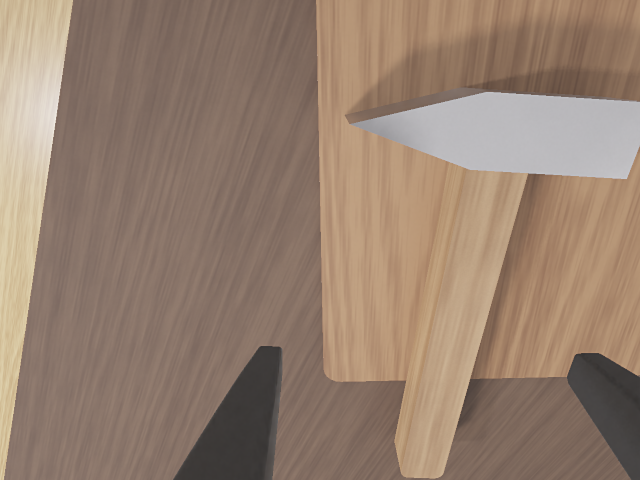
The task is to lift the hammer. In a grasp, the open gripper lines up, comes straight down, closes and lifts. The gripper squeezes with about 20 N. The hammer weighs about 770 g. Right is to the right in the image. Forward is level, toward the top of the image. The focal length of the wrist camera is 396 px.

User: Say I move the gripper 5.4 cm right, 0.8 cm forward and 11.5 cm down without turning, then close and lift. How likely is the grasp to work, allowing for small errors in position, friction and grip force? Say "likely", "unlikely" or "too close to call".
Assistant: likely

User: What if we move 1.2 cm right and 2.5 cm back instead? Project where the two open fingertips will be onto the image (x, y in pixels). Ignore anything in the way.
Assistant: (332, 438) and (590, 442)
